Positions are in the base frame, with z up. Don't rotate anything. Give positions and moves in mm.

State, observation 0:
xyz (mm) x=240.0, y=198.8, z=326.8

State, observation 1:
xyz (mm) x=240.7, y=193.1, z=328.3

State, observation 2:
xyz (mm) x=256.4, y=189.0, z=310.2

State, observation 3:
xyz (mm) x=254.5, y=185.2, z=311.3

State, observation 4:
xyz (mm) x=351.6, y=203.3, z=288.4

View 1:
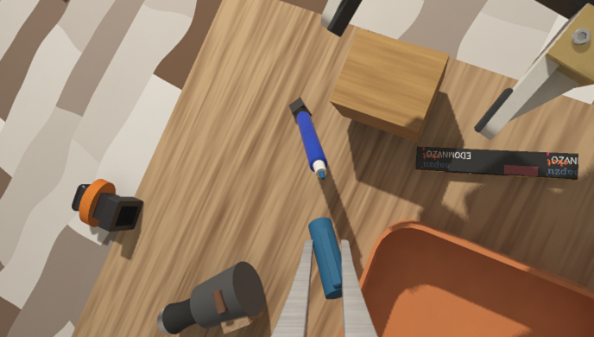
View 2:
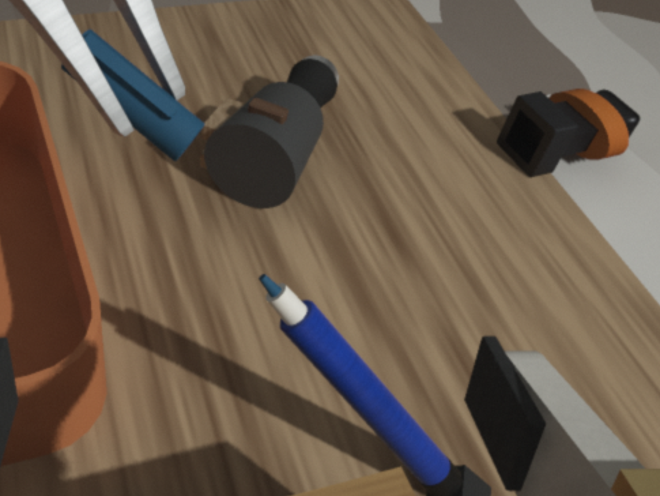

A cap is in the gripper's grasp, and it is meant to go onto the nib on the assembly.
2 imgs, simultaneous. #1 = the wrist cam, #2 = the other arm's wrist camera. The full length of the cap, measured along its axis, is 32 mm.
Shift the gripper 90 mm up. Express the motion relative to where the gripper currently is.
x=0.0, y=0.0, z=90.0
